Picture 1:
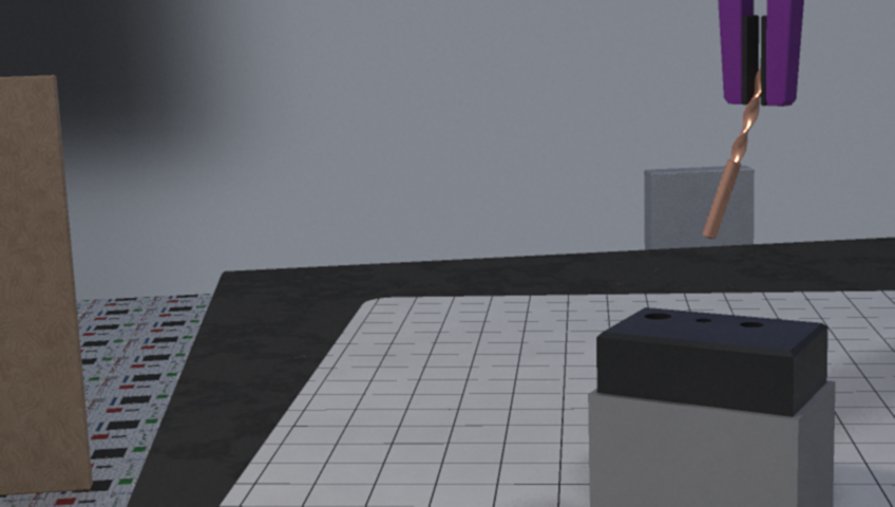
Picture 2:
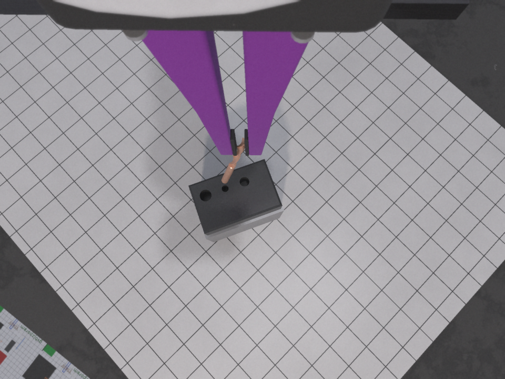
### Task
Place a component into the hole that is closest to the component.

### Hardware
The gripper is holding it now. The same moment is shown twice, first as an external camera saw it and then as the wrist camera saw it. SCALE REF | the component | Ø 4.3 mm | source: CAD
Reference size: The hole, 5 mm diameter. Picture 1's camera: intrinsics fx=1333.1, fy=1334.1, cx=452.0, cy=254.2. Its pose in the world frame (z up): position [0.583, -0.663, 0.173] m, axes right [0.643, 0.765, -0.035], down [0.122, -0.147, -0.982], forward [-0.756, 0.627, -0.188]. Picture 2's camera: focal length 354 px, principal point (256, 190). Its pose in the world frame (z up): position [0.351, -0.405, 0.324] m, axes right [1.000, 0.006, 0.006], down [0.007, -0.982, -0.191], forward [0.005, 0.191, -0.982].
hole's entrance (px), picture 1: (703, 320)
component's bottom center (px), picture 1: (708, 237)
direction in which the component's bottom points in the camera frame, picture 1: [-0.27, 0.93, 0.26]
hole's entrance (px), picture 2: (225, 188)
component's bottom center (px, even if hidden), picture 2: (224, 180)
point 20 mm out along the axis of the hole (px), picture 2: (222, 182)
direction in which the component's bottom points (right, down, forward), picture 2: [-0.27, 0.35, 0.90]
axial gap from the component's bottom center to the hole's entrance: 25.8 mm
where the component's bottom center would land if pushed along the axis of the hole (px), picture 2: (227, 188)
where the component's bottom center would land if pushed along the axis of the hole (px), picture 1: (708, 321)
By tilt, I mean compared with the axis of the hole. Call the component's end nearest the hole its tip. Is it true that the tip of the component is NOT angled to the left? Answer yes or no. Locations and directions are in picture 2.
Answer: no
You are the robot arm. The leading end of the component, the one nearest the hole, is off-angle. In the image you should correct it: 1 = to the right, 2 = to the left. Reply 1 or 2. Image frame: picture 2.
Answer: 1
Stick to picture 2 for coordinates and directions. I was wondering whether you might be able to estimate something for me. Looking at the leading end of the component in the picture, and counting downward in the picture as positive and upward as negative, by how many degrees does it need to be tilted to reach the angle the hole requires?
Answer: -10°
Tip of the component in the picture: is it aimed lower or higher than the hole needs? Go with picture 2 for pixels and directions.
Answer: lower
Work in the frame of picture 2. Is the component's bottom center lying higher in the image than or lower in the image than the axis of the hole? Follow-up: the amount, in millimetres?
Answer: higher, 0.1 mm
